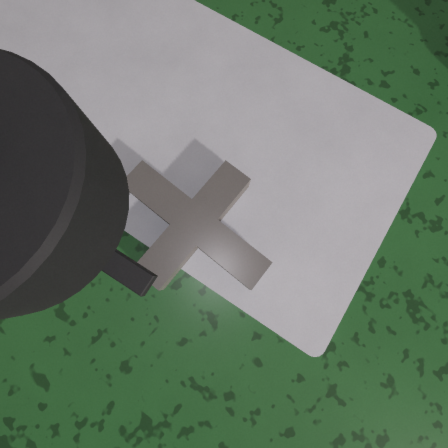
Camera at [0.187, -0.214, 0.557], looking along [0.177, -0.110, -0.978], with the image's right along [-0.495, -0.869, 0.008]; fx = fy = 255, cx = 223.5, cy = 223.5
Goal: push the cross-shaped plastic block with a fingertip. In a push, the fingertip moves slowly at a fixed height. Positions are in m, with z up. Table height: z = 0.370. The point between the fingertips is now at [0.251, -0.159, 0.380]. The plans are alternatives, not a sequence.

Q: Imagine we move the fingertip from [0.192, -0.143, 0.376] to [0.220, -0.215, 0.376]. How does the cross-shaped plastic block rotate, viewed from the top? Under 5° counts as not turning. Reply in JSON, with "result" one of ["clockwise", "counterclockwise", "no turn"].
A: {"result": "counterclockwise"}

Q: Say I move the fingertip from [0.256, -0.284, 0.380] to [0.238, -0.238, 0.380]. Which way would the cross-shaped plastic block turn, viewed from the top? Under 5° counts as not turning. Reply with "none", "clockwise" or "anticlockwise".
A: none

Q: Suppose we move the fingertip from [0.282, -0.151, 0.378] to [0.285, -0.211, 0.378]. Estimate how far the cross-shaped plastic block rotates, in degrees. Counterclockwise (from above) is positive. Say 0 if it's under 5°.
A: -25

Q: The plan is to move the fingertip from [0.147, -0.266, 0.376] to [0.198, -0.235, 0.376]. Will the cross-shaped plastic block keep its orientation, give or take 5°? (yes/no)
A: yes

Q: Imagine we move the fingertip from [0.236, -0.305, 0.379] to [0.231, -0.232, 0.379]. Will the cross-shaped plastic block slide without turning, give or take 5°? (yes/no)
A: no

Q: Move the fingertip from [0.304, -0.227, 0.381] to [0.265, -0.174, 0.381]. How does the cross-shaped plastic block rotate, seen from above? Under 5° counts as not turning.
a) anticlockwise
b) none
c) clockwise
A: a

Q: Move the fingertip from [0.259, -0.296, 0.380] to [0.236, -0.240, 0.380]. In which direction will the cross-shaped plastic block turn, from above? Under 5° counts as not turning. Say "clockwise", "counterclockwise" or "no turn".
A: no turn

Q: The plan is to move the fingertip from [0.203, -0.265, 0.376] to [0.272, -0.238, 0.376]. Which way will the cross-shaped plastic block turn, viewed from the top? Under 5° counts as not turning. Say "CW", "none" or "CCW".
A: CCW

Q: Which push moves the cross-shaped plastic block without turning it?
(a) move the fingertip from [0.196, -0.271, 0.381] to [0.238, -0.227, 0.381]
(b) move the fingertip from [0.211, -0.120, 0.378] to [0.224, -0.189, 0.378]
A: (b)
